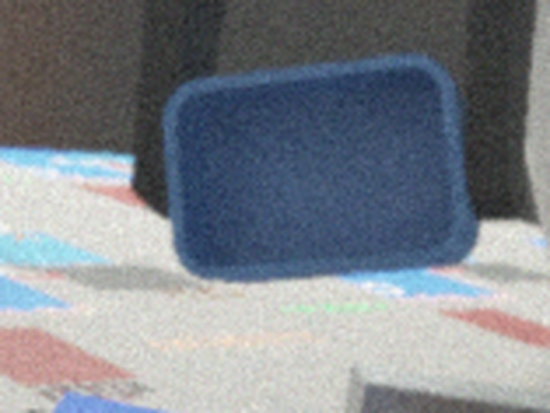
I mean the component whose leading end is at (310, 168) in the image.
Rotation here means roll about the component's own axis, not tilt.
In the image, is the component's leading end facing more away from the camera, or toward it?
Toward

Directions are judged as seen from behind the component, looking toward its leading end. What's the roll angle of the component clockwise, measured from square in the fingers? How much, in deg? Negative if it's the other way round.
6

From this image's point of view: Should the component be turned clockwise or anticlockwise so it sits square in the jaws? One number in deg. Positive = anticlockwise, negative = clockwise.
-6
